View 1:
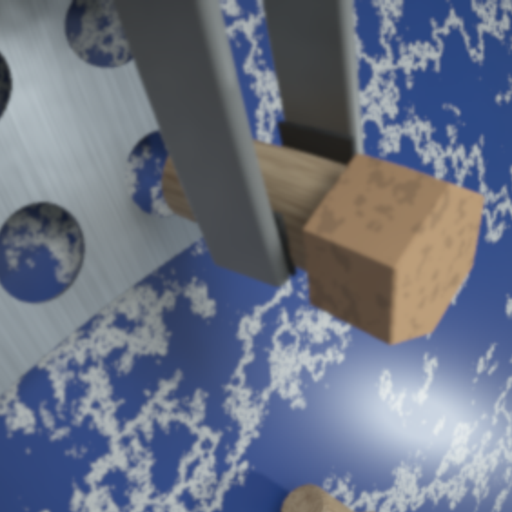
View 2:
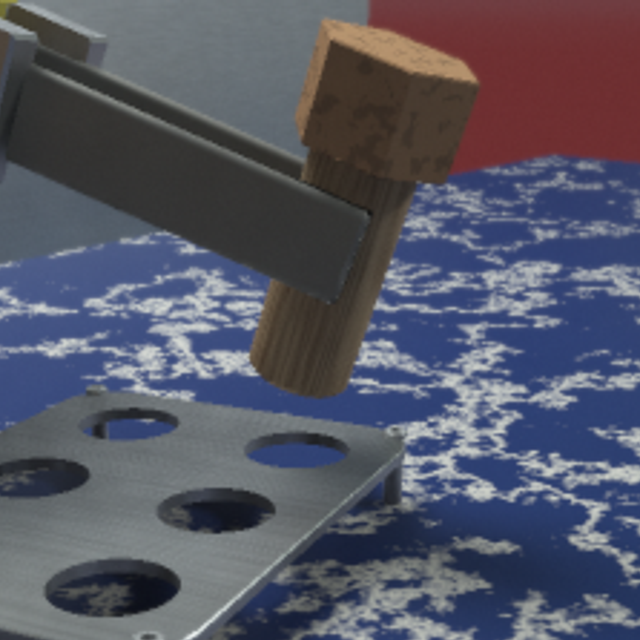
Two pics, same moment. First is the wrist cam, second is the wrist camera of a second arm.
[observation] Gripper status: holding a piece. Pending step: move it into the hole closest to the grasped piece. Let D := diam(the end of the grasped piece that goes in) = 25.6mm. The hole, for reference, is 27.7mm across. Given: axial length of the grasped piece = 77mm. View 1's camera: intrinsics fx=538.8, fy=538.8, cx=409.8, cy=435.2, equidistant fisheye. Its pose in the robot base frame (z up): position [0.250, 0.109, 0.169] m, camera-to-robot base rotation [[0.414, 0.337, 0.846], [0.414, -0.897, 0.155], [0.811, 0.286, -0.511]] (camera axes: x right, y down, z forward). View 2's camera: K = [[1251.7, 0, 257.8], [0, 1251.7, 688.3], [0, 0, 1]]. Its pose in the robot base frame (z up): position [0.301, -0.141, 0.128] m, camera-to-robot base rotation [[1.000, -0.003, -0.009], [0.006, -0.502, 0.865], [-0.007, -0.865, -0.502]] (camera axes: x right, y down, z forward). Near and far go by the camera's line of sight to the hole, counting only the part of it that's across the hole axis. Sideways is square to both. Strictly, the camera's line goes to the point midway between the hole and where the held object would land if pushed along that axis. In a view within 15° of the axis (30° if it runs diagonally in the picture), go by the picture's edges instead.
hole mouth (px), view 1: [165, 172]
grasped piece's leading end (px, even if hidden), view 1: [196, 172]
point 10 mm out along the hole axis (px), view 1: [182, 170]
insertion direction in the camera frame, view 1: [-0.81, -0.29, 0.51]
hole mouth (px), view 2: [296, 449]
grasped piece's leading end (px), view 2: [296, 375]
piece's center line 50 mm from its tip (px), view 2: [360, 174]
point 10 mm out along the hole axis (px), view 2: [296, 411]
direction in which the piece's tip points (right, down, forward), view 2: [-0.27, 0.76, 0.59]
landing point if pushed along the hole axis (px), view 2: [295, 452]
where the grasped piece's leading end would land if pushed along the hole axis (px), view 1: [161, 177]

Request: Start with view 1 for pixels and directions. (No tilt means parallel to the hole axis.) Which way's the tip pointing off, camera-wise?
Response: Toward the camera.

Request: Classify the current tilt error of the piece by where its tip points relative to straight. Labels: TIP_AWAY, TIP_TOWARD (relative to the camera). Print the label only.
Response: TIP_TOWARD

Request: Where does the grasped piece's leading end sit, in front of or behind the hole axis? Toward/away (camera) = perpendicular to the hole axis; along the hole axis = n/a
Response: in front

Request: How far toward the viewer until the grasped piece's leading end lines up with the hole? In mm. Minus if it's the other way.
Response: -2

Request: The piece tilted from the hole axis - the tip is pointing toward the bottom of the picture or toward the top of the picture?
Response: up

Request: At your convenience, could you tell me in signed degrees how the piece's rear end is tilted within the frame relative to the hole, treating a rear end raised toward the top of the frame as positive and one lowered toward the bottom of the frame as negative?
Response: -17°

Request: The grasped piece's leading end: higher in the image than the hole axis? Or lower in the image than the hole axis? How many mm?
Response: lower, 1 mm
